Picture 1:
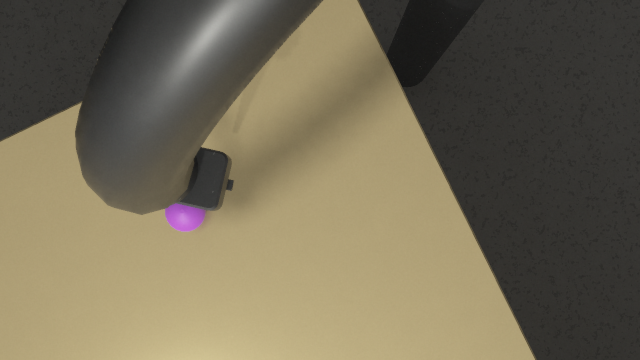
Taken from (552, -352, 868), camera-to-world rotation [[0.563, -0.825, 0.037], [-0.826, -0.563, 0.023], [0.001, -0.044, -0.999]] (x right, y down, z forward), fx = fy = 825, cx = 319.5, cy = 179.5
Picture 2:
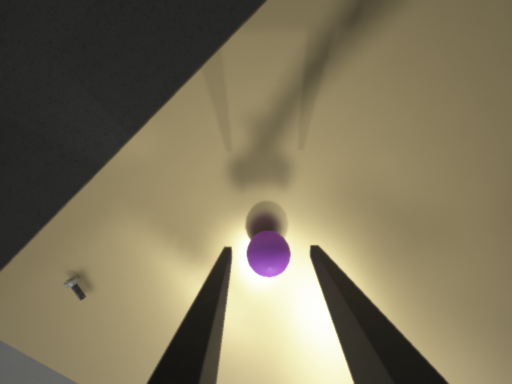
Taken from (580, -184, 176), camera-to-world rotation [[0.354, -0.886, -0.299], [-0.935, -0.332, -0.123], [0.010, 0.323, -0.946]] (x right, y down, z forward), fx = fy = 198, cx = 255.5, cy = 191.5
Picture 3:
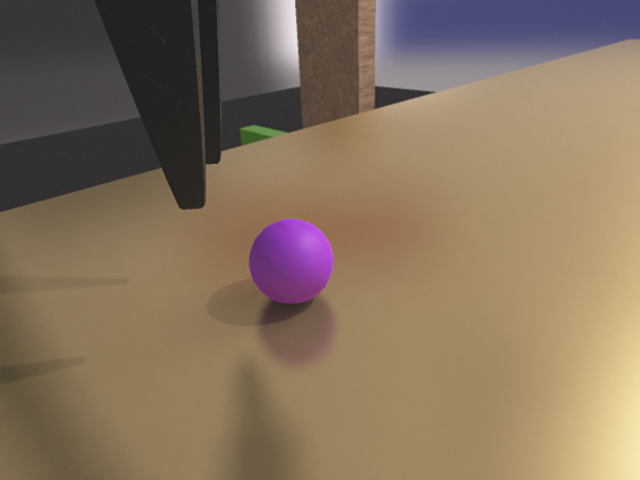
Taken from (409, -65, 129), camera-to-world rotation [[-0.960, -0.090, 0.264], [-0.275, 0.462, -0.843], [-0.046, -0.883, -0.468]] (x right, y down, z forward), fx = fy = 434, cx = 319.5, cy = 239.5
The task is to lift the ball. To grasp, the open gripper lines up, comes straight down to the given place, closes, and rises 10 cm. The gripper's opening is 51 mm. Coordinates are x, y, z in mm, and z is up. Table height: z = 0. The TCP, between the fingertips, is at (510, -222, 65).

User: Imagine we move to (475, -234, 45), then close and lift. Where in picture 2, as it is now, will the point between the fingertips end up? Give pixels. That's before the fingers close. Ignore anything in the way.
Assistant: (266, 274)

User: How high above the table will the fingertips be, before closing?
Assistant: 45 mm

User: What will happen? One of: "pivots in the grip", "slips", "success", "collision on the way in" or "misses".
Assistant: misses
